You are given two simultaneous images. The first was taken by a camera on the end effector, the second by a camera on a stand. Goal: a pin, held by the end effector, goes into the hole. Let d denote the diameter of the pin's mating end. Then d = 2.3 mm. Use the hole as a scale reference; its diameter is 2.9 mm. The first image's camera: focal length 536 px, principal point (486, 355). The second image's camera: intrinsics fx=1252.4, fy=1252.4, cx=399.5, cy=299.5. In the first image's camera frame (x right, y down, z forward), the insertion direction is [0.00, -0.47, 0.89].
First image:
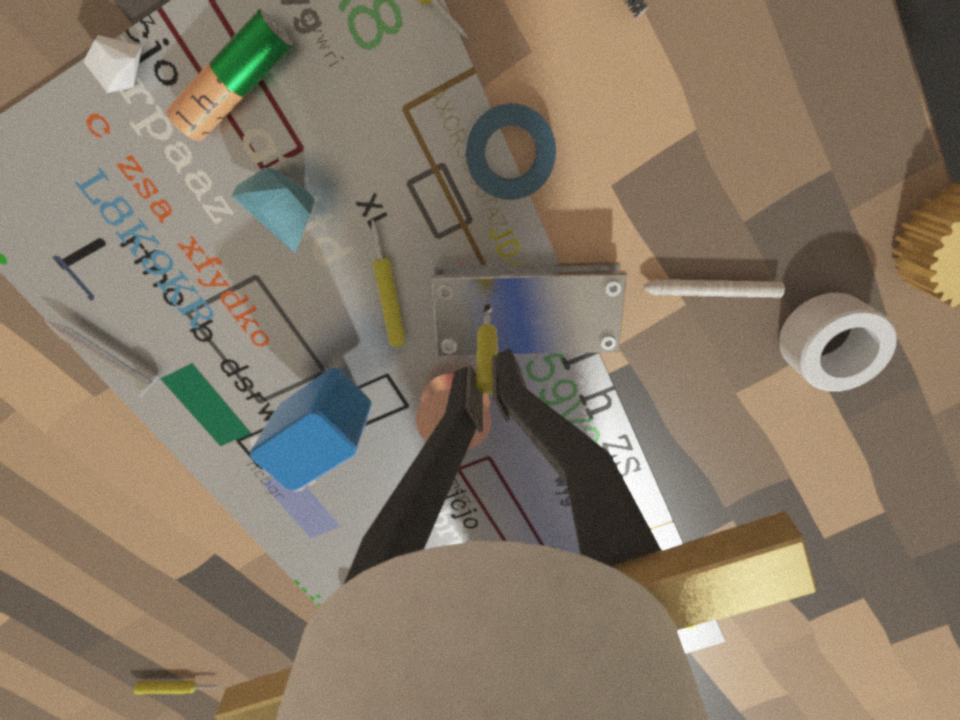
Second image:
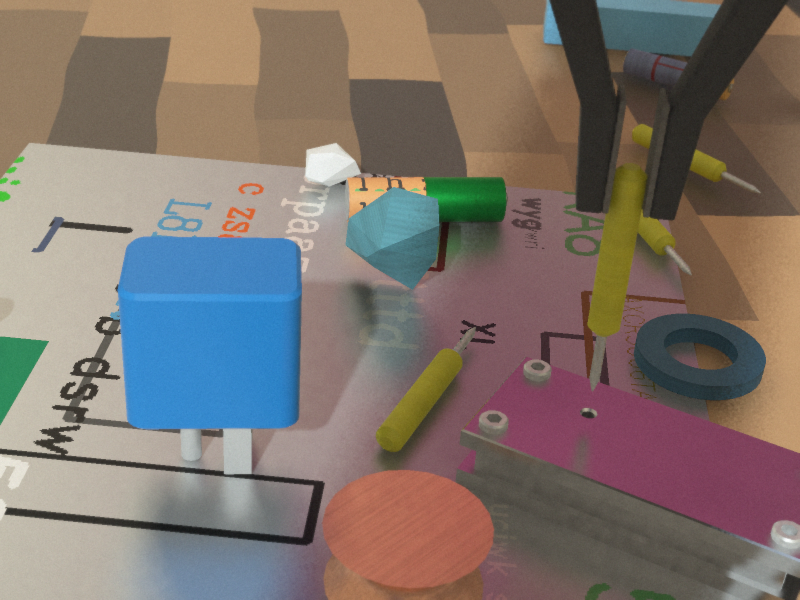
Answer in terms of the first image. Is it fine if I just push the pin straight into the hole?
Yes. It's lined up and straight, so push it straight in.
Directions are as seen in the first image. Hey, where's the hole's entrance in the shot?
(487, 308)
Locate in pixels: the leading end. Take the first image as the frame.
(487, 313)
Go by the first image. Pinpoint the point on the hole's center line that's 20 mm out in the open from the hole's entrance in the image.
(487, 328)
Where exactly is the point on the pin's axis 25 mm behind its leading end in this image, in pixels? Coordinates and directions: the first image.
(487, 340)
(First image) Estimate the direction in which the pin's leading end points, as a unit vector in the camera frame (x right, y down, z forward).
[0.00, -0.47, 0.89]
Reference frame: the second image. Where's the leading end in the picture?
(592, 390)
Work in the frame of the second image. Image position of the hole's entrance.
(588, 413)
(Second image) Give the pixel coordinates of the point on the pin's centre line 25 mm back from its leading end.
(608, 299)
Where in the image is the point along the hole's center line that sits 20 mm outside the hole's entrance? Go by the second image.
(600, 342)
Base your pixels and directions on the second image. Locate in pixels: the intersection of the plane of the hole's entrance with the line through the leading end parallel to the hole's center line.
(588, 412)
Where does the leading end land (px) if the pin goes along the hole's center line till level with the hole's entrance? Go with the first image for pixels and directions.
(487, 307)
